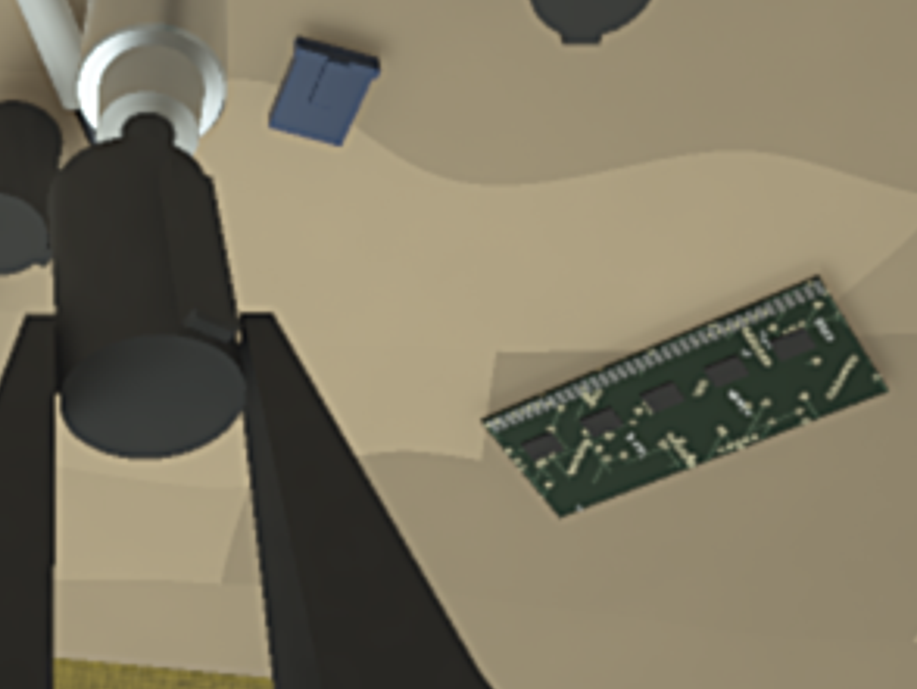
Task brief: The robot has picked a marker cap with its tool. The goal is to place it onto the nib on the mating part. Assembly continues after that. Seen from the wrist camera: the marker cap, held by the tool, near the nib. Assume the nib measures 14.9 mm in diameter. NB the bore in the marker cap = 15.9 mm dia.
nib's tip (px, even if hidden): [145, 166]
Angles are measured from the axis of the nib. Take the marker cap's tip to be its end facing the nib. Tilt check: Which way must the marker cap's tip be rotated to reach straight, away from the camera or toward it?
The tip must be rotated 4° away from the camera.
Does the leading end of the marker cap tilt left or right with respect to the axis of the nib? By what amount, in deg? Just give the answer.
8° left
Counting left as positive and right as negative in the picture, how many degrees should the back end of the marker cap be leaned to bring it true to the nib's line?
8°
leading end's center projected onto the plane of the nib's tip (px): [133, 144]
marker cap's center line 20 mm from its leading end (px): [142, 316]
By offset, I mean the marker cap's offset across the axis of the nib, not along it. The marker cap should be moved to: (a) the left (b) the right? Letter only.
b
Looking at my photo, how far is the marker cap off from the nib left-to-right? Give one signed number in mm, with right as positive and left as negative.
-2 mm
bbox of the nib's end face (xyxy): [127, 152, 162, 180]
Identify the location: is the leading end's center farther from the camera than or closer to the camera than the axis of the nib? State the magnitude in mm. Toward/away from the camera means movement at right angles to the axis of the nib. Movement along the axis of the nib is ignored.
3 mm closer
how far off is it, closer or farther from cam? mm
closer, 3 mm
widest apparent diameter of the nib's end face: 35 px
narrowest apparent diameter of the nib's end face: 29 px
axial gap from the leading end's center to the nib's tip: 12 mm
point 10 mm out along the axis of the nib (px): [141, 213]
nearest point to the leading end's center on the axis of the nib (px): [141, 220]
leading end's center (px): [128, 197]
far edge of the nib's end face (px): [144, 180]
